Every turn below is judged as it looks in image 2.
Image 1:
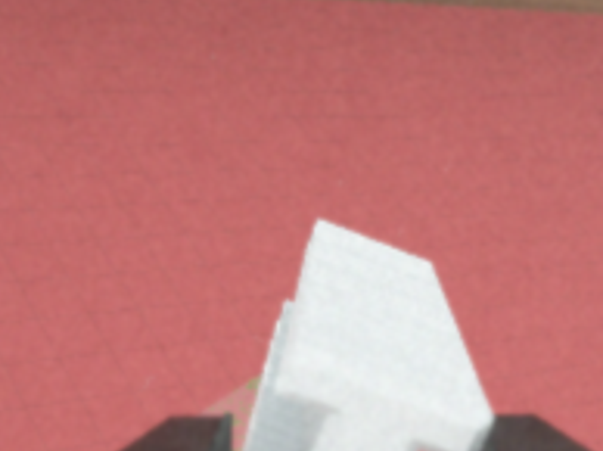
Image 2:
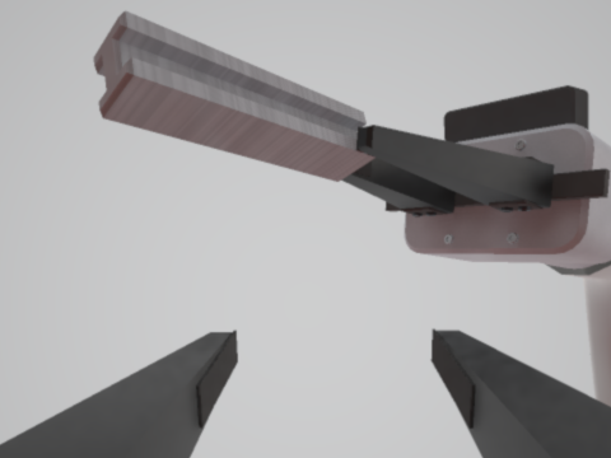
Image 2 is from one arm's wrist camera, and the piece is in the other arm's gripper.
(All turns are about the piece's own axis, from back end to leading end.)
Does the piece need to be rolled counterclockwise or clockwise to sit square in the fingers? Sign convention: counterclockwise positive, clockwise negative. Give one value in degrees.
-22.2
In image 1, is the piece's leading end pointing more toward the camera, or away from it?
Away
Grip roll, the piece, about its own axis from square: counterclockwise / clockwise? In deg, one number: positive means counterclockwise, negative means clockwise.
22.2
